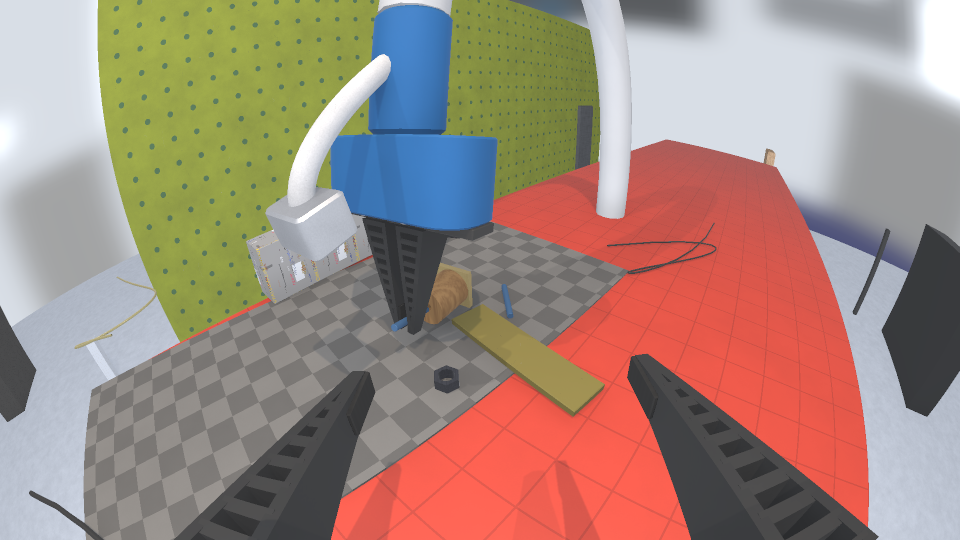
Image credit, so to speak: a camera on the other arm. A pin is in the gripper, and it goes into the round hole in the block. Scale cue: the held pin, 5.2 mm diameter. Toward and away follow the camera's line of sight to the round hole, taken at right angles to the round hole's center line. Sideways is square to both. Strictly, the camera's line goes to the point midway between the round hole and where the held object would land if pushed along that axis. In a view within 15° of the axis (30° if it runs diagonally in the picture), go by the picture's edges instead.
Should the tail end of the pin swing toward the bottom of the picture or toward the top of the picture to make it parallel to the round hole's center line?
Down
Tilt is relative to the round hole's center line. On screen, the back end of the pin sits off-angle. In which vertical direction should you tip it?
Down
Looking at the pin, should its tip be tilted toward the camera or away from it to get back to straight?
toward
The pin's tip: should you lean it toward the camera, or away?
toward
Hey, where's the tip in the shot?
(426, 309)
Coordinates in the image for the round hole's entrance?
(427, 306)
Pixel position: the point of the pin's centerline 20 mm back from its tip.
(413, 316)
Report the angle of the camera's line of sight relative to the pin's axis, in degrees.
33
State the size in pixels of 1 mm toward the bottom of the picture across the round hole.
1.3
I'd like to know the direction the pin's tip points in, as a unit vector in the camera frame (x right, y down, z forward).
[0.34, -0.18, 0.92]
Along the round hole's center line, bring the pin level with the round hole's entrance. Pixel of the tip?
(428, 307)
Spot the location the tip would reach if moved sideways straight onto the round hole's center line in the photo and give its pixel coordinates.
(425, 308)
